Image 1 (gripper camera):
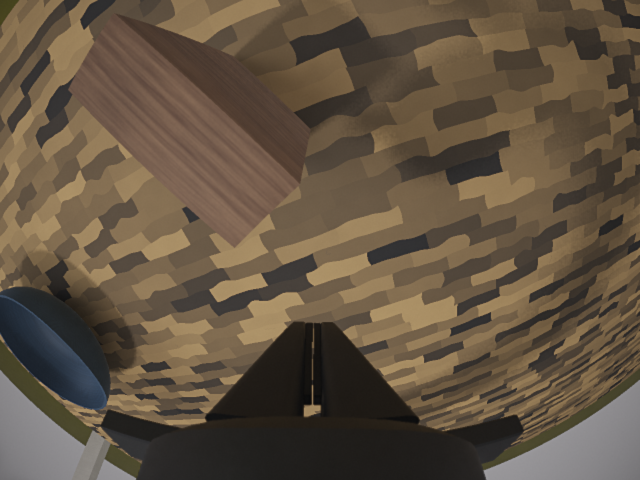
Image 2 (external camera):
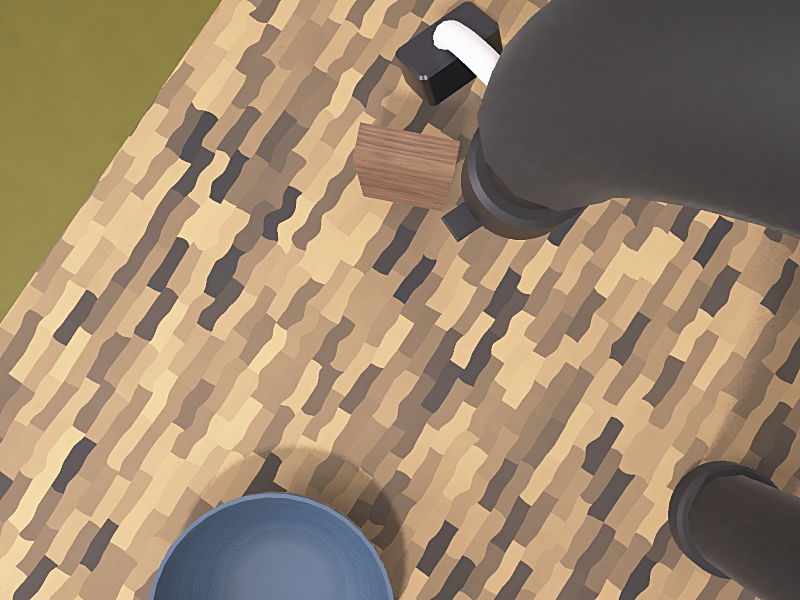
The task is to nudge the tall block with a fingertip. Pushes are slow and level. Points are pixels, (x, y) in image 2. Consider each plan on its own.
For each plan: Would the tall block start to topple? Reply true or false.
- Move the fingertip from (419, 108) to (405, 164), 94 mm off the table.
true
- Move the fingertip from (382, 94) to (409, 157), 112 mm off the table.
true
